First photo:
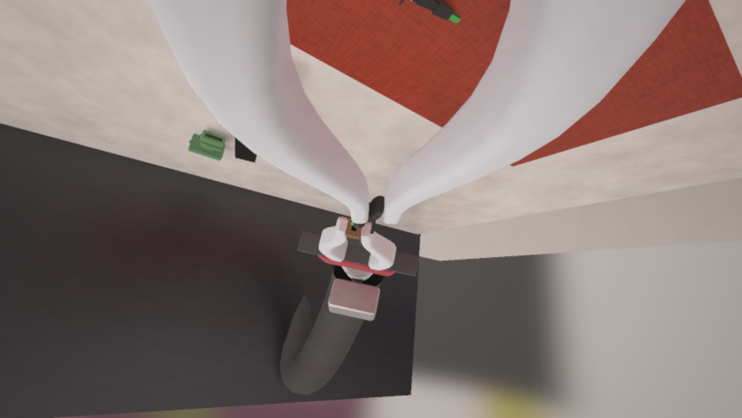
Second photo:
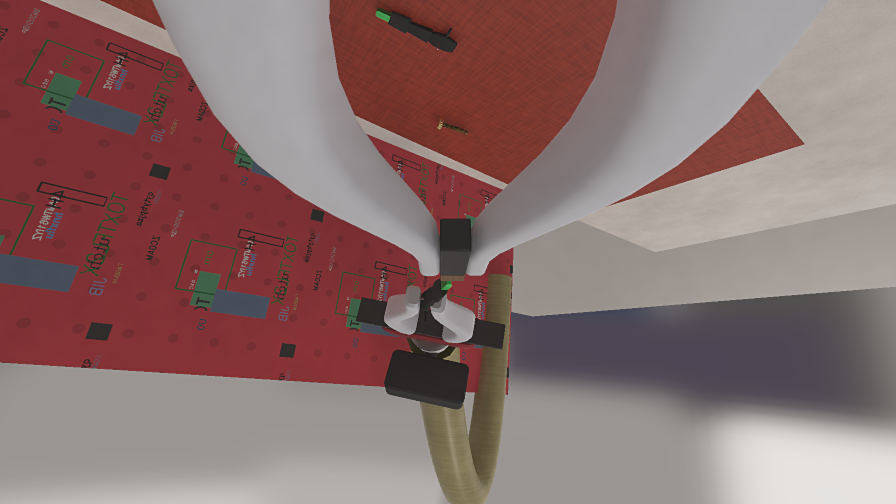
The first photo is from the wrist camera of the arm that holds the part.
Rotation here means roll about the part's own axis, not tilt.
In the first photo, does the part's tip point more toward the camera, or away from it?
Away
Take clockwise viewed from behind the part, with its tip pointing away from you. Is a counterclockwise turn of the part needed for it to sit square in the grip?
Yes
